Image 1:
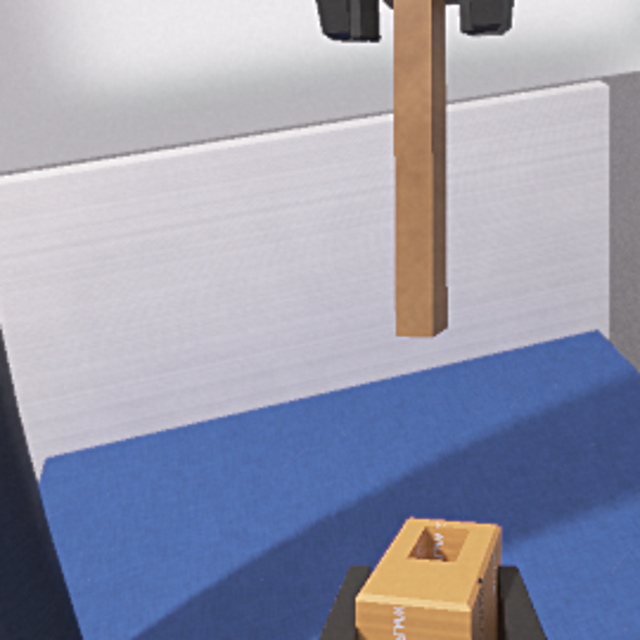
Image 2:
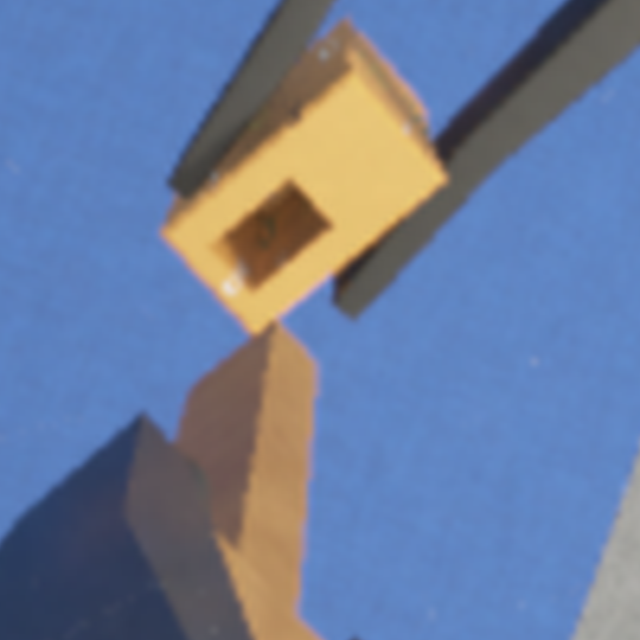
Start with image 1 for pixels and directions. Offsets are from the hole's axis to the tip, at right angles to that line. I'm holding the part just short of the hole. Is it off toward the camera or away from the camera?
It's off away from the camera.
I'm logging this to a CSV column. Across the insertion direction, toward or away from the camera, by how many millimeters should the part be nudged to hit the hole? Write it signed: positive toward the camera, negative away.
5.0
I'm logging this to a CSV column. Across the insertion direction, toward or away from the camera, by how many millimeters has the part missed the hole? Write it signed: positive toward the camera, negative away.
-5.0
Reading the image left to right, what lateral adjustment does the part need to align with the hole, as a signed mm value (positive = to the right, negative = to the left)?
+2.9 mm
